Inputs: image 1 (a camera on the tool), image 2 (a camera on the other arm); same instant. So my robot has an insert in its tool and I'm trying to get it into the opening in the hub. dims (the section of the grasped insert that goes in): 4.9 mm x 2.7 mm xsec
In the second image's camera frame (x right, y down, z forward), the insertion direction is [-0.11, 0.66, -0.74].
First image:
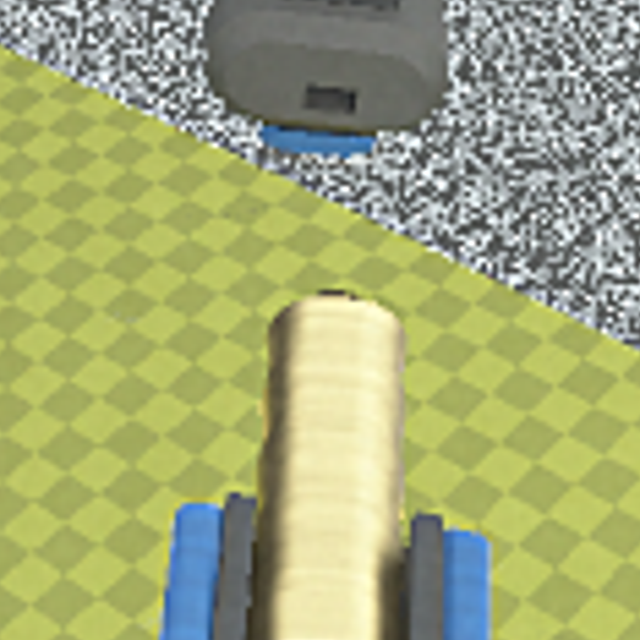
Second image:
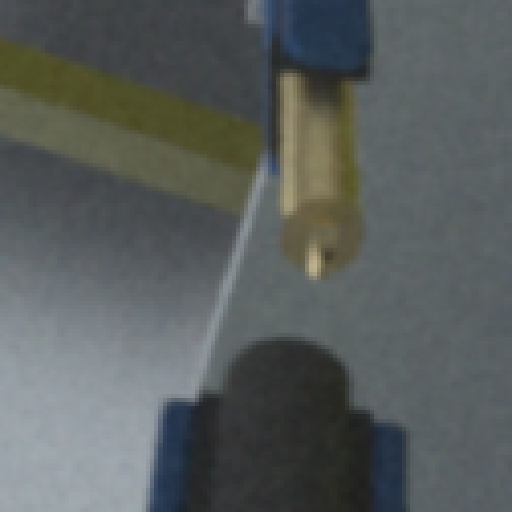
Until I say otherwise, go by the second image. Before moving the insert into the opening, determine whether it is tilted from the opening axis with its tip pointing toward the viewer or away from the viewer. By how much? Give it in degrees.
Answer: 1 degree away
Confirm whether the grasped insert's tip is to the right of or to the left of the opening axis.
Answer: Right
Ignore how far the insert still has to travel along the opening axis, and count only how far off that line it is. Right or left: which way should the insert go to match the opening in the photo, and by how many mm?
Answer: Left, 2.6 mm
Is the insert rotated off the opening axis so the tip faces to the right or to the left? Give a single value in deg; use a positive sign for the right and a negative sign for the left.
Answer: 2
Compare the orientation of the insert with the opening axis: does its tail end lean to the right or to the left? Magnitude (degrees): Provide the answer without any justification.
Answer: 2 degrees left
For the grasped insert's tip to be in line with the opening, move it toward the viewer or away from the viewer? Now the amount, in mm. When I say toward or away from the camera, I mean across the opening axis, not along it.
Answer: 1.9 mm toward
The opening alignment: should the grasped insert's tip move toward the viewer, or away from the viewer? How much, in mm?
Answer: 1.9 mm toward
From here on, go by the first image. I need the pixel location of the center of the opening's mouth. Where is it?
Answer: (329, 99)
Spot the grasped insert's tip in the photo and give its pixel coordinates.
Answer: (338, 297)
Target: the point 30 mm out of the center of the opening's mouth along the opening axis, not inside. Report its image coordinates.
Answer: (324, 299)
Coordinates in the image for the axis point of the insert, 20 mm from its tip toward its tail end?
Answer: (331, 448)
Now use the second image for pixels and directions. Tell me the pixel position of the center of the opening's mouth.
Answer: (296, 412)
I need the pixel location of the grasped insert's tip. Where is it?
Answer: (323, 270)
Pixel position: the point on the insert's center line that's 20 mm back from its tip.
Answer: (320, 170)
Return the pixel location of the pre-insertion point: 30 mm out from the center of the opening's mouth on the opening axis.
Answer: (303, 238)
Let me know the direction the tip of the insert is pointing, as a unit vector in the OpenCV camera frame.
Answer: [-0.08, 0.68, -0.73]
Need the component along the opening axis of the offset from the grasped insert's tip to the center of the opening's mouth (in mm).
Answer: 26.3
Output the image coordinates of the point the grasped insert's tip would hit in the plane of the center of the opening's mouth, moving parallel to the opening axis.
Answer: (319, 425)
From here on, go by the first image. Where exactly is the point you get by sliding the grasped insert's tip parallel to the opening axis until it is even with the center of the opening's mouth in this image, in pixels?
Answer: (342, 123)
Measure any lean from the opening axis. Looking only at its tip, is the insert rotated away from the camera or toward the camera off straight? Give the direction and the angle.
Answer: Away from the camera, 2°
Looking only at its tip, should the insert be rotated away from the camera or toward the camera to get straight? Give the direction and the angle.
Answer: Toward the camera, 2°
